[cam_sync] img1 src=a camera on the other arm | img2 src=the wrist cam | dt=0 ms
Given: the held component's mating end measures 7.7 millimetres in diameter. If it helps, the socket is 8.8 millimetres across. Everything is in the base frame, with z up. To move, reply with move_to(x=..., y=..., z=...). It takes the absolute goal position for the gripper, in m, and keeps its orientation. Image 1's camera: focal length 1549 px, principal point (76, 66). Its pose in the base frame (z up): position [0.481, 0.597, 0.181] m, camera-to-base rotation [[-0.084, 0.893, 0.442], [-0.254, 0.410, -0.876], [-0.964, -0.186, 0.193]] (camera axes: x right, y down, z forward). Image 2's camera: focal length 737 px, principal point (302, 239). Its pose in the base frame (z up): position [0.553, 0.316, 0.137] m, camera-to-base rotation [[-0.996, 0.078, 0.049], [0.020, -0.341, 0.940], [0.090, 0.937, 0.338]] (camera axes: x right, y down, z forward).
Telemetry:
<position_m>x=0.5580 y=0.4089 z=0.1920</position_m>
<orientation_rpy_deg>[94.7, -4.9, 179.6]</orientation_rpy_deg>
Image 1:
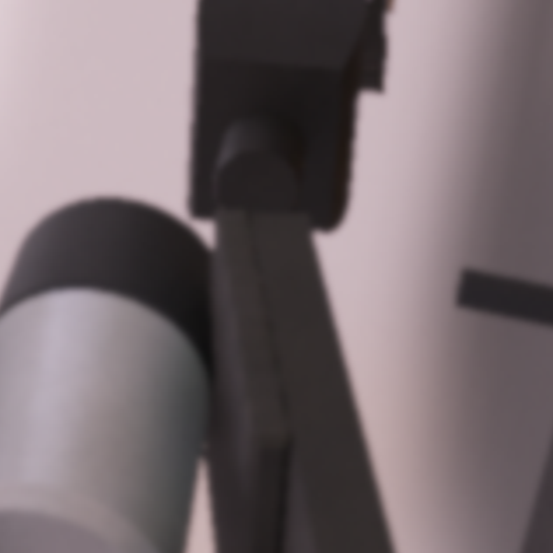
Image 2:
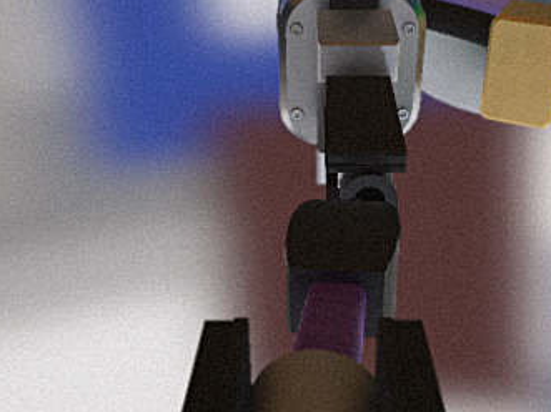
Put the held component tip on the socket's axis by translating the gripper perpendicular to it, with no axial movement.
move_to(x=0.5526, y=0.4096, z=0.2007)
